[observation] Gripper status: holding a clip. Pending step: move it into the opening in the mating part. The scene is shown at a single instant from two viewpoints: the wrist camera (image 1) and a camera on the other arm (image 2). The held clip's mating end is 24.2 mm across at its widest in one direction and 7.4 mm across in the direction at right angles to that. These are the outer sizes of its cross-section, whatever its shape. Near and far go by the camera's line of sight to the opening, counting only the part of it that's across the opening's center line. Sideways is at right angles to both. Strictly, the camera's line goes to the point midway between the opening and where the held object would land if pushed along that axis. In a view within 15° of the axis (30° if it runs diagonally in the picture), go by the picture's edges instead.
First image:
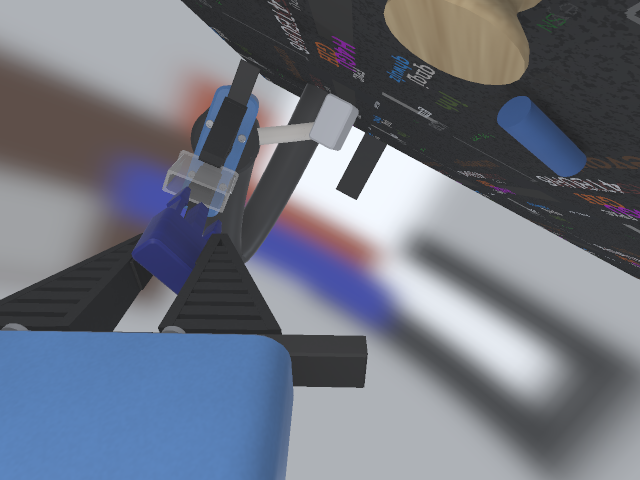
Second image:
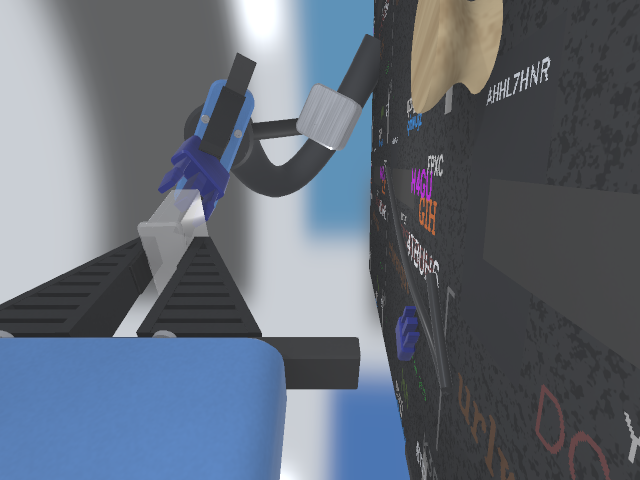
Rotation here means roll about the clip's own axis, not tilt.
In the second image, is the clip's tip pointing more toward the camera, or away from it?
toward
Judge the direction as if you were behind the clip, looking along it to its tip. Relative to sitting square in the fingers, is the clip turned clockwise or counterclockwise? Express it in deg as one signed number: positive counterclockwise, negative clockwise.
32
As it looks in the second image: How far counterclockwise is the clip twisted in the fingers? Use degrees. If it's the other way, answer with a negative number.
-32
